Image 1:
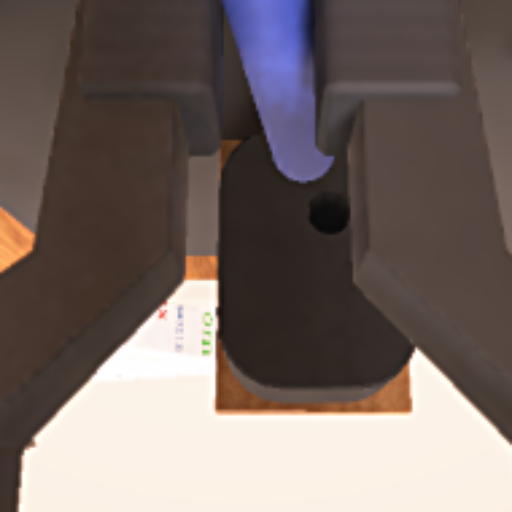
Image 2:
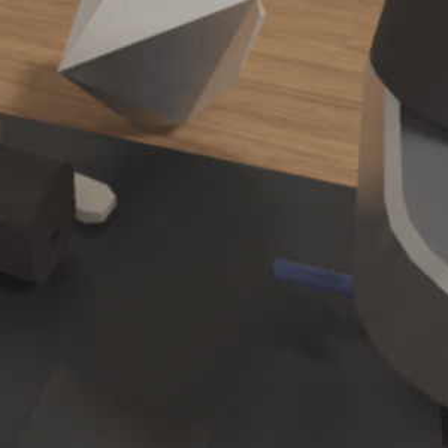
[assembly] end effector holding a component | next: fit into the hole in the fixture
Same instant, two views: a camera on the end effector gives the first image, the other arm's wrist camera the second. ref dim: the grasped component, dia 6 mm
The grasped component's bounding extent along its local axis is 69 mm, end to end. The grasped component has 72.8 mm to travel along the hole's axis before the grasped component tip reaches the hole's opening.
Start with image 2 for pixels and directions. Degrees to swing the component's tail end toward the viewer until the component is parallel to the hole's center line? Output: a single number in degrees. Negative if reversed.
4.2
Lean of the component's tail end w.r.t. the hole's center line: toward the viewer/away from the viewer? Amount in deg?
Away, 4.2°
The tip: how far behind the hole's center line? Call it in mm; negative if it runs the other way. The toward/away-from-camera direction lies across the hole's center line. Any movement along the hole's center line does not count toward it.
-4.9
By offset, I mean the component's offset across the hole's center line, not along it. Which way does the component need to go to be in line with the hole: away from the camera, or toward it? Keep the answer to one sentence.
It needs to go away from the camera.
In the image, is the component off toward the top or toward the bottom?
Top
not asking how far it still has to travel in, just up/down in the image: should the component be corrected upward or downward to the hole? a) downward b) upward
a
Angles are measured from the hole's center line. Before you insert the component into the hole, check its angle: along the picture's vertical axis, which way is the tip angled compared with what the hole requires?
Down
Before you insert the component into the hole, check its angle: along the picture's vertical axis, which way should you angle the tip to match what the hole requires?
Up
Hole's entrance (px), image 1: (329, 212)
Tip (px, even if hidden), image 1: (304, 153)
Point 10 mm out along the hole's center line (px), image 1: (332, 197)
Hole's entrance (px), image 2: (54, 238)
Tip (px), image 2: (273, 268)
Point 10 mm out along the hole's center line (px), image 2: (80, 247)
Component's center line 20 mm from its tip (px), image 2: (340, 284)
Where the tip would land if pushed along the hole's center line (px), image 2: (60, 203)
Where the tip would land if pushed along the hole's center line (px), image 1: (290, 282)
